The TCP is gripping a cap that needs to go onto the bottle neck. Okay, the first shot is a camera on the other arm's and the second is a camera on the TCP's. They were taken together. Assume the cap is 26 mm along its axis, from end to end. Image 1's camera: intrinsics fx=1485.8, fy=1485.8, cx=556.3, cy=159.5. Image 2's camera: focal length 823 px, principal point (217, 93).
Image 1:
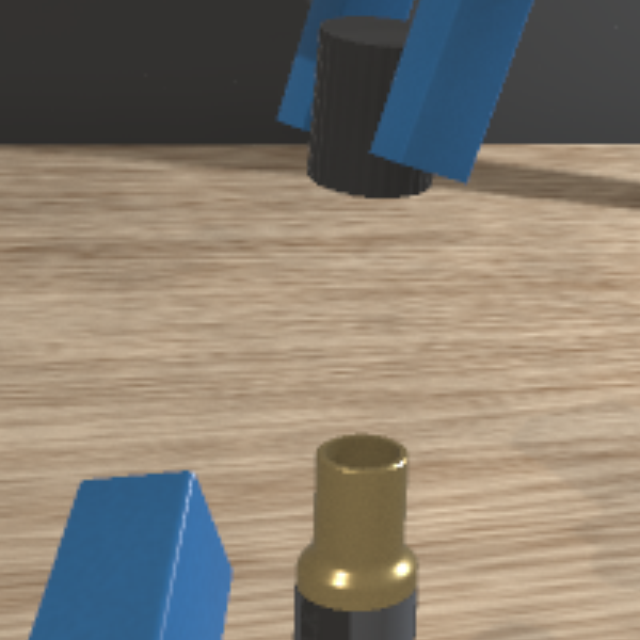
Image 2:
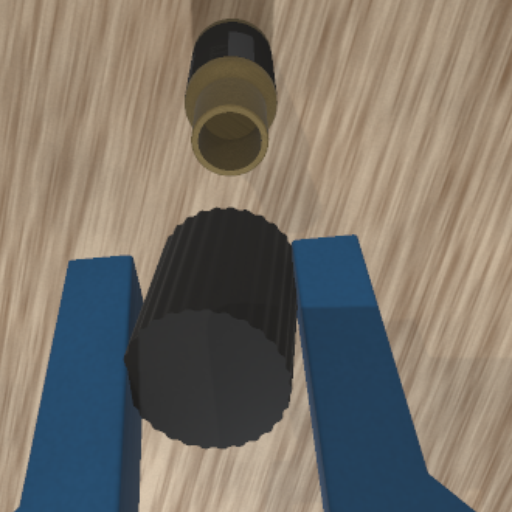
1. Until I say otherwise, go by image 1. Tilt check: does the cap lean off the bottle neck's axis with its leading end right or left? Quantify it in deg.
3° left
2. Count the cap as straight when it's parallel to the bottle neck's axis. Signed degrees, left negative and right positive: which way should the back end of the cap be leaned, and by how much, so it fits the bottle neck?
-3°
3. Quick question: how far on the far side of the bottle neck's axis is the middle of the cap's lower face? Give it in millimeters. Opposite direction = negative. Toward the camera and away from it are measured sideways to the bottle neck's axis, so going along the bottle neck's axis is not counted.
0.2
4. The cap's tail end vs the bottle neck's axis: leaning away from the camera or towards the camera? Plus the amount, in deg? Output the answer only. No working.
5° towards
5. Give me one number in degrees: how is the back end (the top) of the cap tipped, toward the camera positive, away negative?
+5°
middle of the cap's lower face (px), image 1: (369, 177)
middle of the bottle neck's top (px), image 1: (362, 451)
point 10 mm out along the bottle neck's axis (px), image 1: (364, 399)
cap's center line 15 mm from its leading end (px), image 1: (378, 93)
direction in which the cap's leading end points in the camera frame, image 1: [-0.13, 0.95, 0.30]
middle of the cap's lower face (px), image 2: (229, 268)
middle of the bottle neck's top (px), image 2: (229, 141)
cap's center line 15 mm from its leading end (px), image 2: (217, 328)
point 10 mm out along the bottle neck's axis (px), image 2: (229, 161)
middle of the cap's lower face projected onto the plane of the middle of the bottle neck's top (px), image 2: (232, 139)
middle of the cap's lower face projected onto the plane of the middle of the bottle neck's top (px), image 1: (358, 451)
